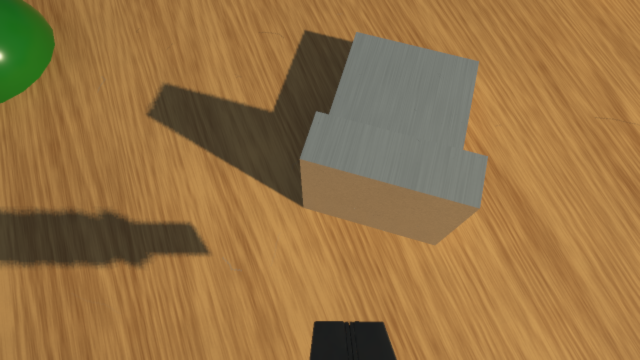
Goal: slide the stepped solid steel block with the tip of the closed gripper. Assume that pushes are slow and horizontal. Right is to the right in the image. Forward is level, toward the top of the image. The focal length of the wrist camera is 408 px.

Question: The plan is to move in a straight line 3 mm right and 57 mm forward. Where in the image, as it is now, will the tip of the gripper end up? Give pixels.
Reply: (351, 158)

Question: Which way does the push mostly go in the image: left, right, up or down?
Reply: up

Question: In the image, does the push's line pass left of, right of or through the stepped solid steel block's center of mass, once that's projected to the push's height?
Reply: Left of it

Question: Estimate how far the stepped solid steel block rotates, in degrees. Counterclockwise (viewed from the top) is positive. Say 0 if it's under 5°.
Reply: -6

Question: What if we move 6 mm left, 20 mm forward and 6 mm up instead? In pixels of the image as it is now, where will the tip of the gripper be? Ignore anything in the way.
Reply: (329, 263)
